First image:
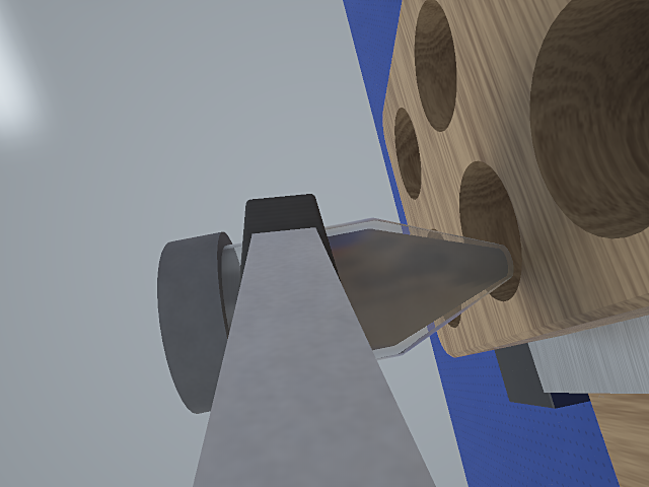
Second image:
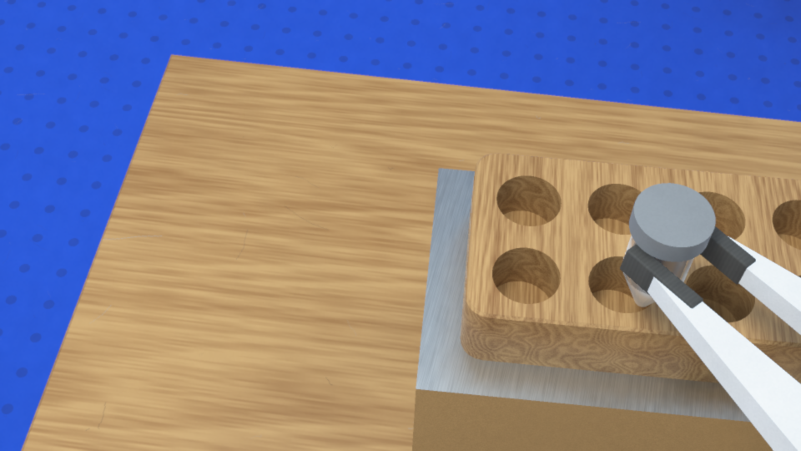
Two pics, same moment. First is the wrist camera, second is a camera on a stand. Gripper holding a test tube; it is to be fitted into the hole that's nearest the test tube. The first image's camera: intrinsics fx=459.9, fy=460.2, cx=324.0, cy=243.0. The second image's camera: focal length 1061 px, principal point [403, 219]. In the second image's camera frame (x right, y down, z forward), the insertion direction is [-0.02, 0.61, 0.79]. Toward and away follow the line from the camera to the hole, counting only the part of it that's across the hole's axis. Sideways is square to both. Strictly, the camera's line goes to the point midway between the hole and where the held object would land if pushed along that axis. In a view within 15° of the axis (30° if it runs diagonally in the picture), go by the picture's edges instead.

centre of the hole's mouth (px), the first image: [486, 231]
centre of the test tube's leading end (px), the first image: [505, 261]
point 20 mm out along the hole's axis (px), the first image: [392, 250]
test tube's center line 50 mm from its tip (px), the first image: [239, 314]
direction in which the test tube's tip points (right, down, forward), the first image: [0.98, -0.19, 0.05]
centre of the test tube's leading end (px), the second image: [641, 300]
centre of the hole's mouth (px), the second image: [622, 284]
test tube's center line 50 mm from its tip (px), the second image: [669, 229]
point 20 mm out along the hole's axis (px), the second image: [631, 257]
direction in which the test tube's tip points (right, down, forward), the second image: [-0.03, 0.61, 0.79]
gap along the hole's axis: 1 mm
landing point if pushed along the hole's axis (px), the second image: [641, 302]
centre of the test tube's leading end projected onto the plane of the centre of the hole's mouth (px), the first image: [512, 260]
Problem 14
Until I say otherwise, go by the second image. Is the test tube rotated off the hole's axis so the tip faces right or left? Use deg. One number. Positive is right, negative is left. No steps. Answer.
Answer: -1
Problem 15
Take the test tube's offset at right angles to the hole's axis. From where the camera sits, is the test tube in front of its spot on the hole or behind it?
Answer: in front
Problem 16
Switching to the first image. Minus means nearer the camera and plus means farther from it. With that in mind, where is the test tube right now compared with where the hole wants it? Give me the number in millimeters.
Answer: -9 mm
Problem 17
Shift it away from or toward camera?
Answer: Away
